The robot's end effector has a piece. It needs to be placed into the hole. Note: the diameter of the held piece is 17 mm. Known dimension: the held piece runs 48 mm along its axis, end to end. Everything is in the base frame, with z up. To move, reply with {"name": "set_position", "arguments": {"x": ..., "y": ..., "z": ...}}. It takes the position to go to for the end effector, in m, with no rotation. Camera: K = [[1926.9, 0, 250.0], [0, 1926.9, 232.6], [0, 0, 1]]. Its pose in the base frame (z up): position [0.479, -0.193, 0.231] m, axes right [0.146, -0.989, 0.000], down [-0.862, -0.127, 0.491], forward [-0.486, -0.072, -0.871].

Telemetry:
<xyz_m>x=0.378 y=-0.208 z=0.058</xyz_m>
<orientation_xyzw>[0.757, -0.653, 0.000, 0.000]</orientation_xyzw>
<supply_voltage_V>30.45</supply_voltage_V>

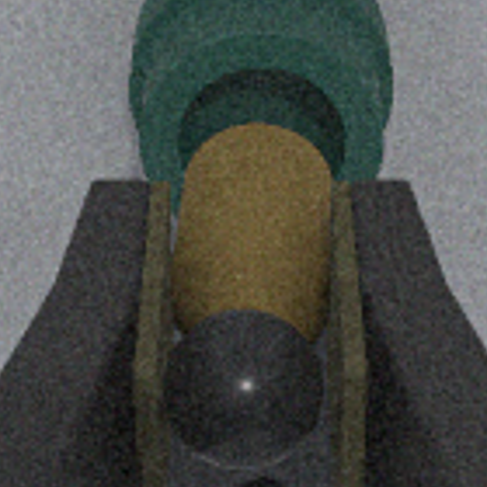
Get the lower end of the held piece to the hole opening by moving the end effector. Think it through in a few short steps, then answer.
Now at x=0.378 y=-0.208 z=0.058
Move by x=0.000 y=0.000 z=-0.012
x: 0.378 + 0.000 = 0.378
y: -0.208 + 0.000 = -0.208
z: 0.058 - 0.012 = 0.046
Answer: {"name": "set_position", "arguments": {"x": 0.378, "y": -0.208, "z": 0.046}}
